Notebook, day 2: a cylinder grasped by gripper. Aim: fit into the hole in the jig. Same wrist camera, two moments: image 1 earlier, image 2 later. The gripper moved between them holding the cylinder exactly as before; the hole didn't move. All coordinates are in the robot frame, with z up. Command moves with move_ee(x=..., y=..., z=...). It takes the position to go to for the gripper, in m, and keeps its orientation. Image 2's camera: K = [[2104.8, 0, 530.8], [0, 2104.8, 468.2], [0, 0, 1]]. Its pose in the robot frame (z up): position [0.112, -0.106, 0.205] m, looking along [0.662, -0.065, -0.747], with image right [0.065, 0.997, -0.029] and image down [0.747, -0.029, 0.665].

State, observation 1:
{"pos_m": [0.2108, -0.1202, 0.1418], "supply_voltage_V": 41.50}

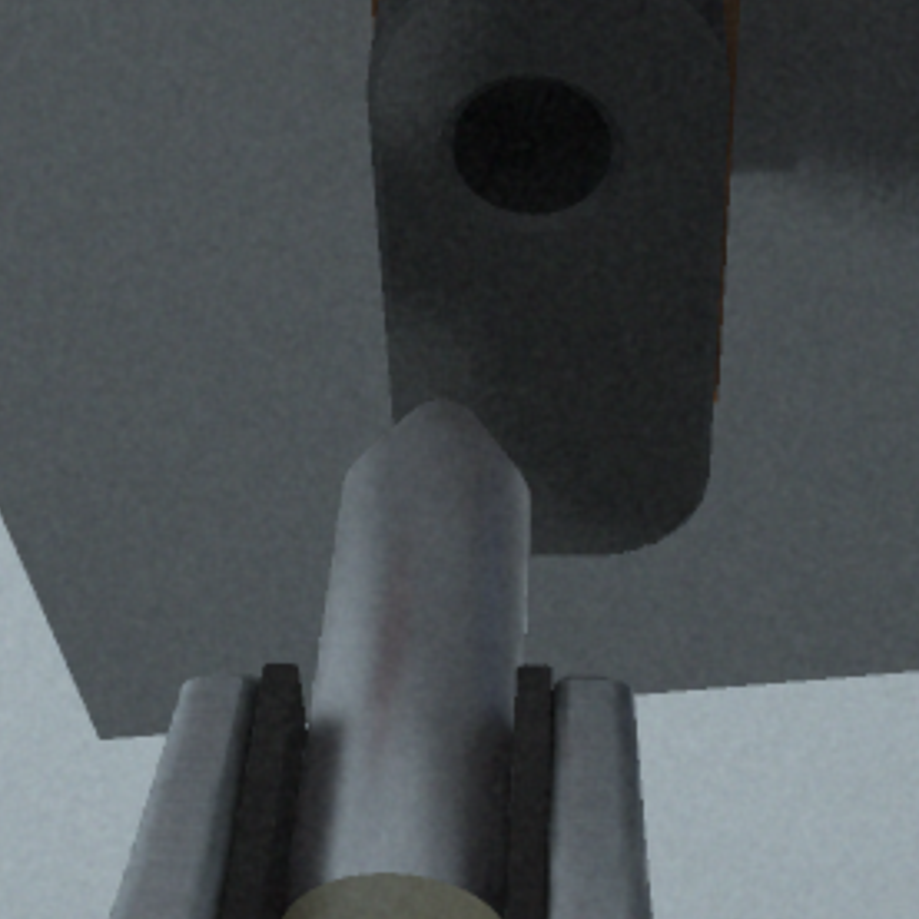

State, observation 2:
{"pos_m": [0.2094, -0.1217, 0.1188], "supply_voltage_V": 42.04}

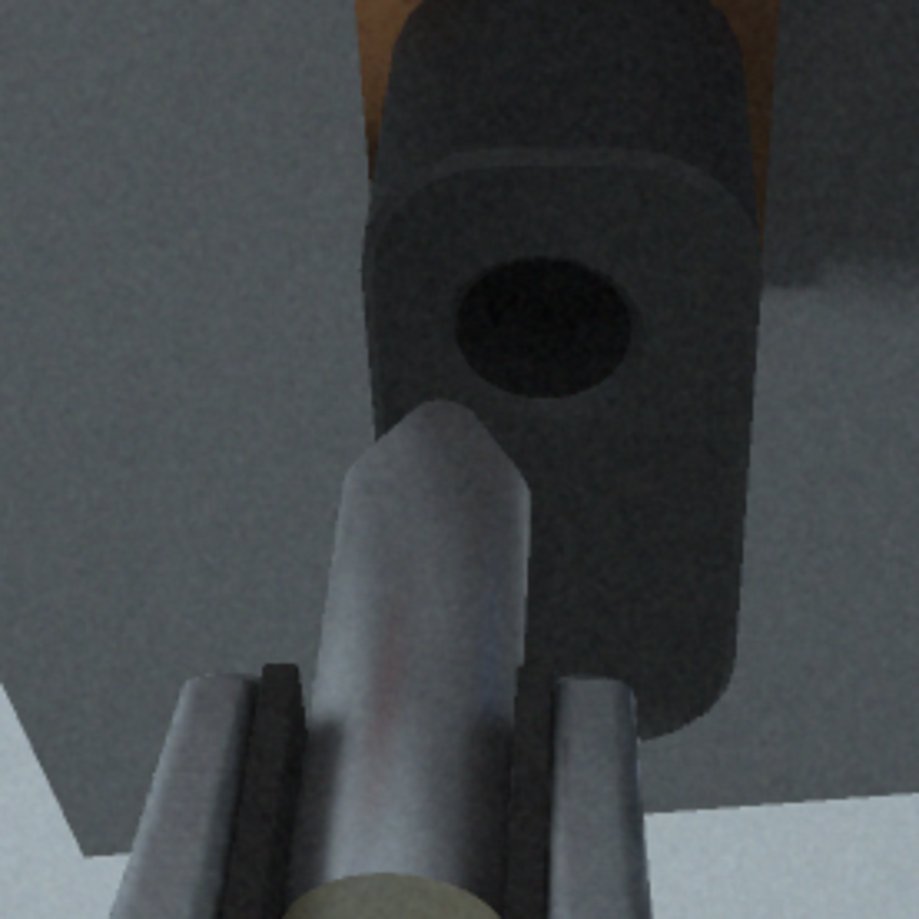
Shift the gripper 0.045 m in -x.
move_ee(x=0.1644, y=-0.1217, z=0.1188)
